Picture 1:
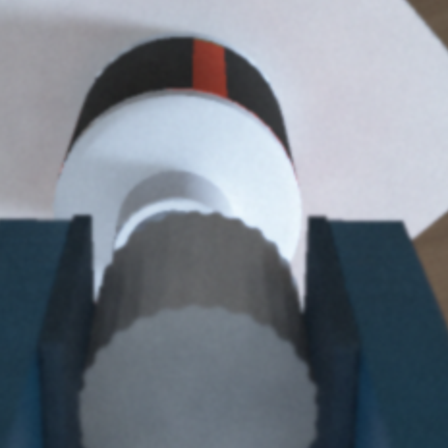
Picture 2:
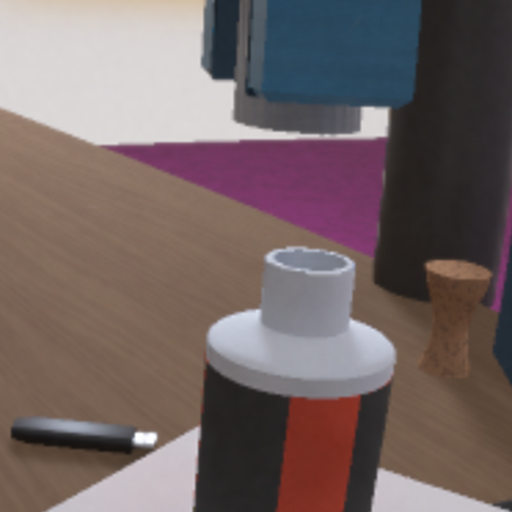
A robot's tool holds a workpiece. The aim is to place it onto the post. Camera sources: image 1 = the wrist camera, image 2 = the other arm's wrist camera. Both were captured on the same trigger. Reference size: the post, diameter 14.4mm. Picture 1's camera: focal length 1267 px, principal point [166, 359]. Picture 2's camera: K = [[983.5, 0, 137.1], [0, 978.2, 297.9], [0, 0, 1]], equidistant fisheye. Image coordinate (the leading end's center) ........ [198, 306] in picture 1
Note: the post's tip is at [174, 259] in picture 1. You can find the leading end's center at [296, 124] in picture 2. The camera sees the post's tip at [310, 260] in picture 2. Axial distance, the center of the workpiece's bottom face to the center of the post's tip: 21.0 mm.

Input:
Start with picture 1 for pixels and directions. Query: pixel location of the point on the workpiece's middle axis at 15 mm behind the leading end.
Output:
[197, 375]
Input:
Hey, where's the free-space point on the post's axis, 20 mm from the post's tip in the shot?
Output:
[170, 332]
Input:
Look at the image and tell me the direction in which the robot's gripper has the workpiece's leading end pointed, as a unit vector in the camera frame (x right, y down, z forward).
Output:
[0.03, -0.44, 0.90]
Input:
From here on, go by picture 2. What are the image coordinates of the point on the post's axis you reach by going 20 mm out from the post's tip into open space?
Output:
[322, 134]
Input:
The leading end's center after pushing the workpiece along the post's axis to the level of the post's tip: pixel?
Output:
[285, 255]
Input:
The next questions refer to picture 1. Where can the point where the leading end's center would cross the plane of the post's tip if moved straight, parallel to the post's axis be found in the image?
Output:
[198, 231]
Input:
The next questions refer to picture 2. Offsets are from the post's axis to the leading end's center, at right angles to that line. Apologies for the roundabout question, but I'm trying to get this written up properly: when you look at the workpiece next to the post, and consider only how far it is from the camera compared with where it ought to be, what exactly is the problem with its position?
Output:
It's too far from the camera
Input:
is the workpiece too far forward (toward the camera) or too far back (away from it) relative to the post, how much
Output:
too far back, 1 mm
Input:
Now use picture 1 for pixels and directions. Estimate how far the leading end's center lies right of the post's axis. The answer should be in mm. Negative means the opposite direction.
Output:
3
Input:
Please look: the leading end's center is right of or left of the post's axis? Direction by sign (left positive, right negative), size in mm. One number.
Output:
-3
